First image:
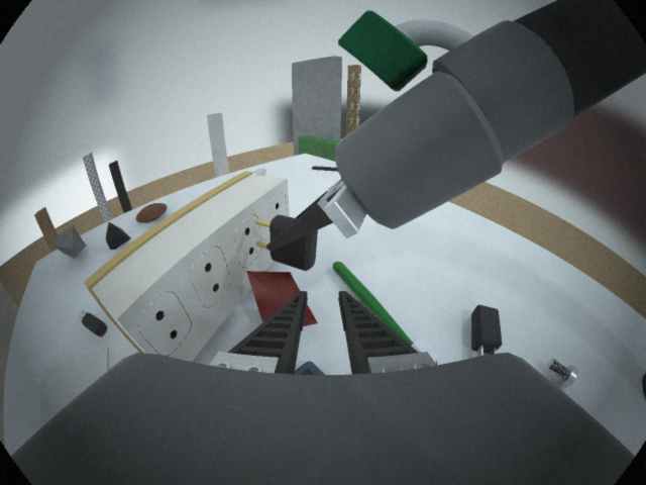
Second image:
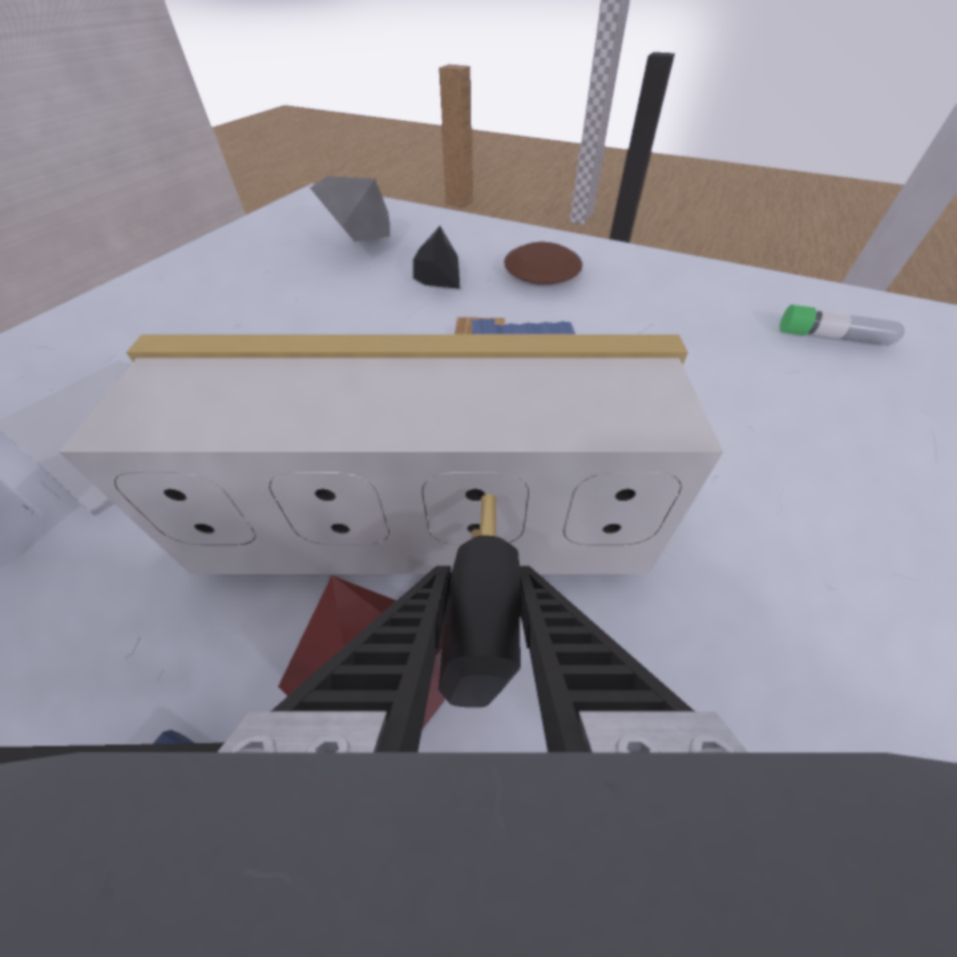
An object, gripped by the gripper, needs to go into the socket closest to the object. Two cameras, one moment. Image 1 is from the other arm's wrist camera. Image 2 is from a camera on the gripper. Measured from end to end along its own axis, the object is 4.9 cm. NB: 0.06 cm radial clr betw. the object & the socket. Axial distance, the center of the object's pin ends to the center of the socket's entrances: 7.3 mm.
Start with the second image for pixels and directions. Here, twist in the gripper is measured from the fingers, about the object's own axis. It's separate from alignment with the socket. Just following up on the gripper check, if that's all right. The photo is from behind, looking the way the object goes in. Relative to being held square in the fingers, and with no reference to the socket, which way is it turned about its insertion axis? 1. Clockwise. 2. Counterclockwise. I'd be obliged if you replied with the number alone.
1
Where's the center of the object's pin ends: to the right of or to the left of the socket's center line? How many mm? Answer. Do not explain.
right, 2.4 mm
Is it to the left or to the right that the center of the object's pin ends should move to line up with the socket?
left
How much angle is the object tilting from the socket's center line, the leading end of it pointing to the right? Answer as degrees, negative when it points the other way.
2
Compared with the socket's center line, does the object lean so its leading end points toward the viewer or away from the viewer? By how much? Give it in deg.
toward, 1°
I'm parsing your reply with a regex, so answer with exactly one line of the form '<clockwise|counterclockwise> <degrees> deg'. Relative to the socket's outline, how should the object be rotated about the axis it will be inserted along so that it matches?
counterclockwise 10 deg
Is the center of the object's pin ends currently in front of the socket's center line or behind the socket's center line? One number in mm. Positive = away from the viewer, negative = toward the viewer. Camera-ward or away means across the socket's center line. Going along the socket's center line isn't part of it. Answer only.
-8.8
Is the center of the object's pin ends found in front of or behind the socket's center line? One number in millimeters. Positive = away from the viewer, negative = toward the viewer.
-8.8
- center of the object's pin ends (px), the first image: (256, 232)
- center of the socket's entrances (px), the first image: (249, 241)
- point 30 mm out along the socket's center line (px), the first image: (281, 250)
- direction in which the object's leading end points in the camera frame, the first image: [-0.92, -0.25, 0.31]
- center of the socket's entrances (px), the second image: (475, 512)
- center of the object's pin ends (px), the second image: (483, 515)
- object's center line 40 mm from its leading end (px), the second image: (477, 653)
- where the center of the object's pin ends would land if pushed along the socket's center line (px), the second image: (483, 496)
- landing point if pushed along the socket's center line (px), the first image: (249, 230)
